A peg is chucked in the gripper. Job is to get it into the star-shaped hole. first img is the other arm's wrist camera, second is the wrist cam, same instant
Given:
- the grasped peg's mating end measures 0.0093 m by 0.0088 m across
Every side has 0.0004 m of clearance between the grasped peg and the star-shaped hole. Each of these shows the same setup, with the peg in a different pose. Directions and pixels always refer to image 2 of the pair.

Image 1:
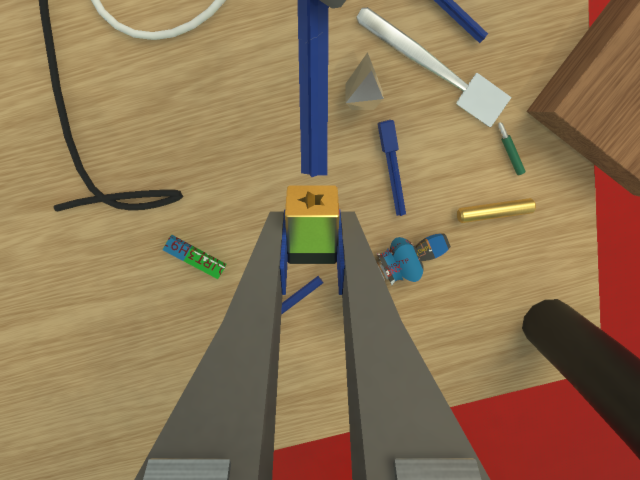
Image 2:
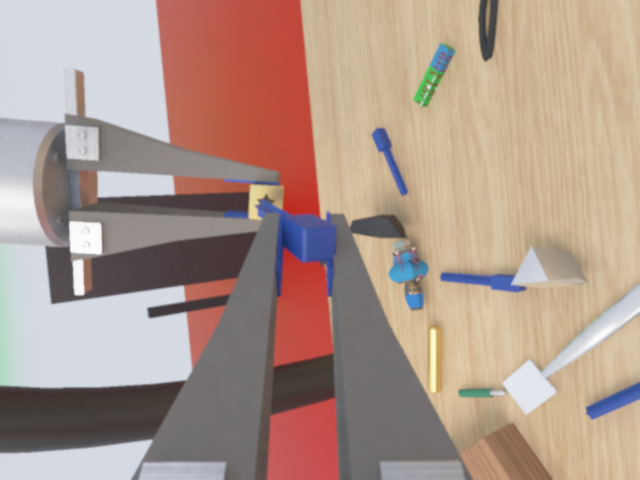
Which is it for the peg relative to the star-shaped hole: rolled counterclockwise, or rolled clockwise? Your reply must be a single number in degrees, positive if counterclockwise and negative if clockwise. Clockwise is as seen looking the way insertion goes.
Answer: 4
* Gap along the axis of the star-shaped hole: 13 mm

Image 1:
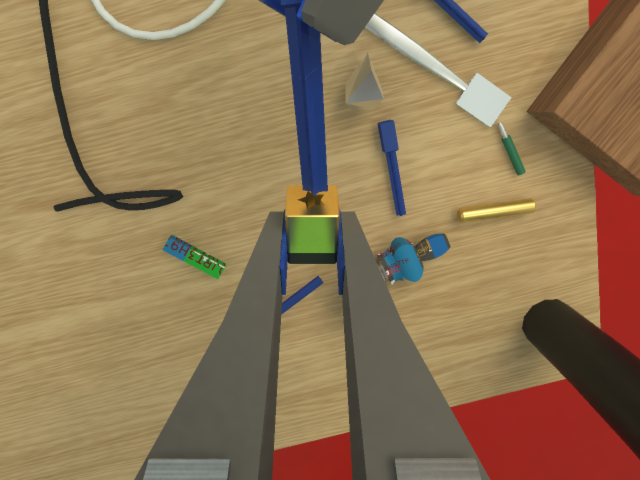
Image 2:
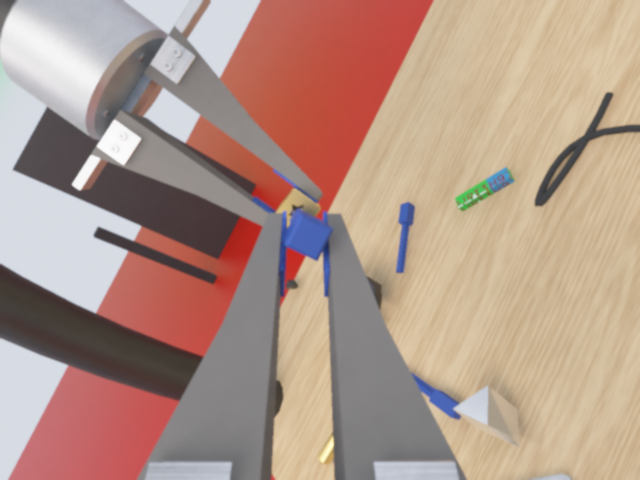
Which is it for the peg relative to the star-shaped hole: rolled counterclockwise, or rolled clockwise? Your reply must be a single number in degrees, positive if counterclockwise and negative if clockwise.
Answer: 10
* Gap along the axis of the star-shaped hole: 5 mm

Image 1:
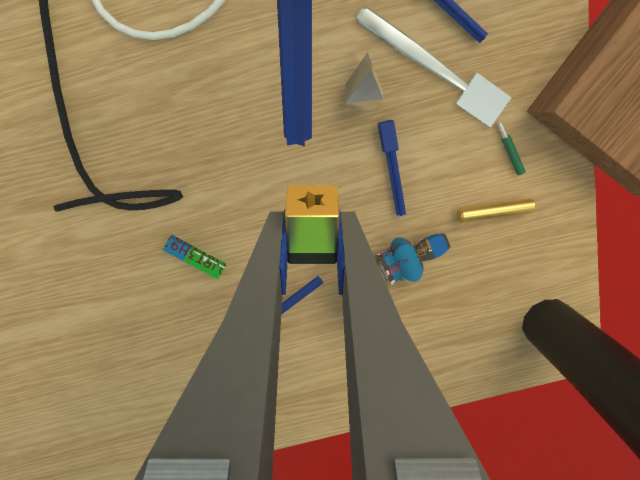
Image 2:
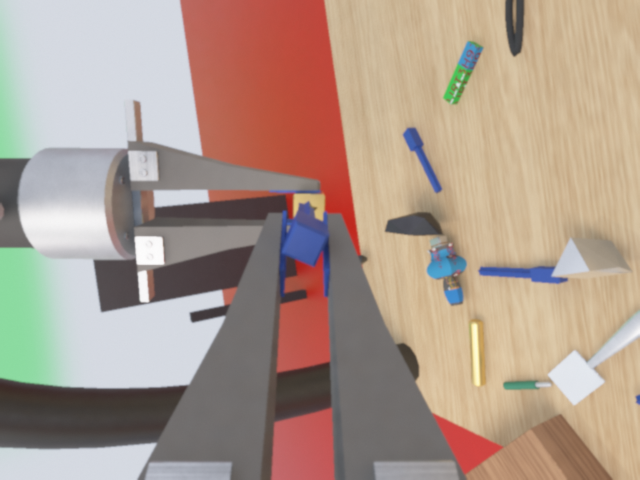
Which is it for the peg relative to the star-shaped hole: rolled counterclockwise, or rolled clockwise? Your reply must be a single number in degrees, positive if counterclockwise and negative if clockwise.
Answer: -24
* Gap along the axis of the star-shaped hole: 26 mm

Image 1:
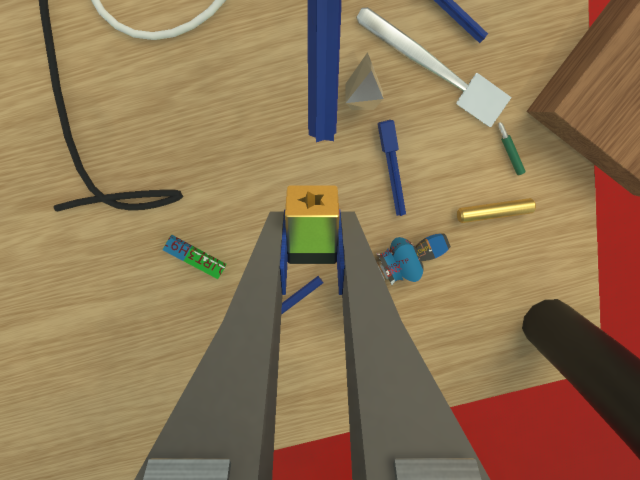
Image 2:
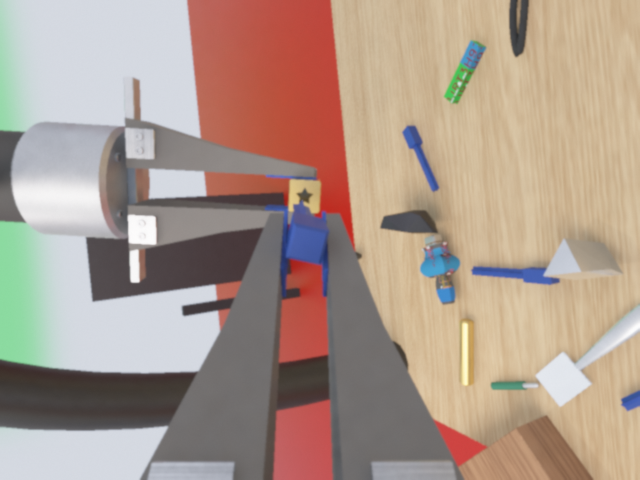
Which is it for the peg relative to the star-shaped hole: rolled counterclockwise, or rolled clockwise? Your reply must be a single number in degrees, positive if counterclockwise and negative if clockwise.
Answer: -10
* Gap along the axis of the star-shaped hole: 27 mm

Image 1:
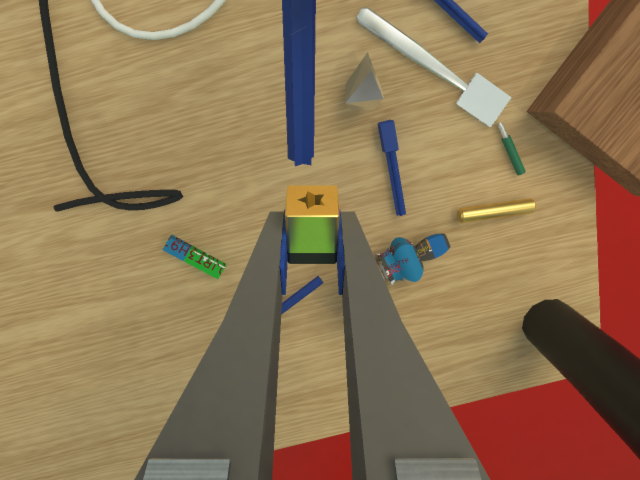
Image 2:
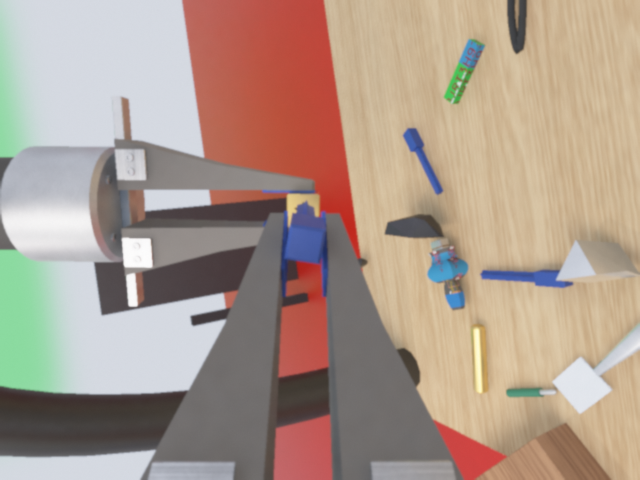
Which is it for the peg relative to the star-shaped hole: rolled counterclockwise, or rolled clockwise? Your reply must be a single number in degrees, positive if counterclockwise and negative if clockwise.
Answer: -9
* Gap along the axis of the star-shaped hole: 16 mm
